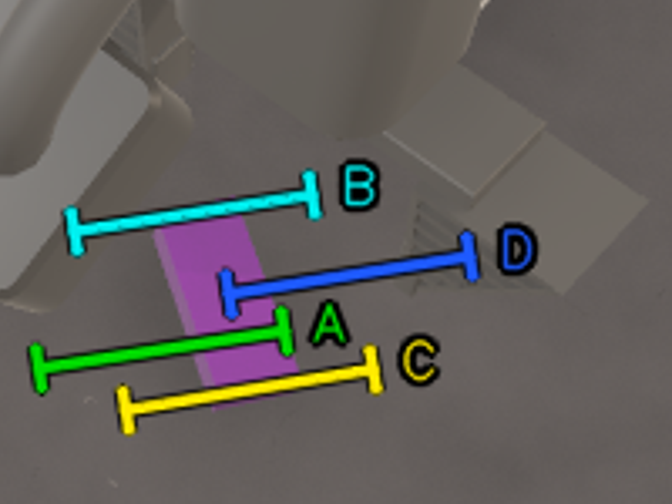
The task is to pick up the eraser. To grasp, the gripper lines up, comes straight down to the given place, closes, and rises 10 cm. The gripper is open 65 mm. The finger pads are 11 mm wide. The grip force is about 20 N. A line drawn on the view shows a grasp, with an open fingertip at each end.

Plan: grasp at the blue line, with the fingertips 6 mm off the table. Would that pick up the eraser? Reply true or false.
false
